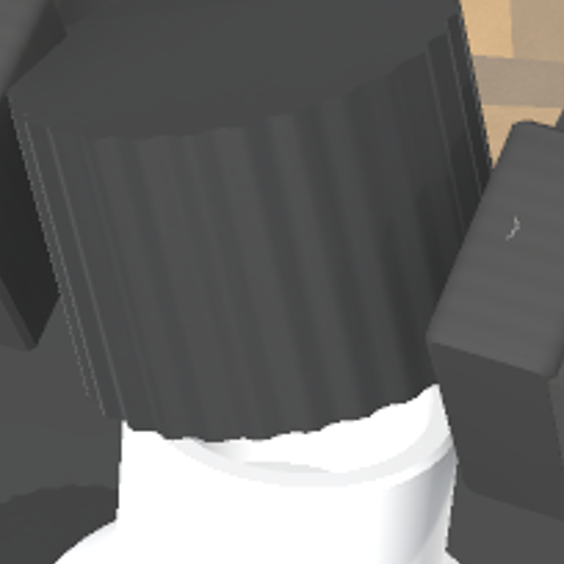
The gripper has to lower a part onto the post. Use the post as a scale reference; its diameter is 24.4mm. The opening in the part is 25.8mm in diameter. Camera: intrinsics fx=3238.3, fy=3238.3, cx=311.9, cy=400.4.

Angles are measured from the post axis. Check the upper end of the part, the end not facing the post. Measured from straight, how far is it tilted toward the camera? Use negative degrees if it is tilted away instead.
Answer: -7°
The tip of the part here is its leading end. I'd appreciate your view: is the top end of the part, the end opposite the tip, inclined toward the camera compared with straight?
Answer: No
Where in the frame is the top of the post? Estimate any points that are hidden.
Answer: (295, 390)
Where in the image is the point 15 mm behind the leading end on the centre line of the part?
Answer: (255, 140)
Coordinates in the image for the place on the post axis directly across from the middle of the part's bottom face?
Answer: (301, 332)
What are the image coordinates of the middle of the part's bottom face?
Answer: (299, 332)
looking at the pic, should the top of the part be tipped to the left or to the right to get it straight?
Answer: right
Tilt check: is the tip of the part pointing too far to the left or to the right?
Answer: right
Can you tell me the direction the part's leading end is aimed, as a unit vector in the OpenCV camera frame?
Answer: [0.20, 0.87, 0.45]
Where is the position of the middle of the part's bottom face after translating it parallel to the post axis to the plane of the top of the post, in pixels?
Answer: (294, 390)
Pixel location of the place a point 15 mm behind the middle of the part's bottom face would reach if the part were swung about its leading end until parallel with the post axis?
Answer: (317, 150)
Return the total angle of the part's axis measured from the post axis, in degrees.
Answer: 18°
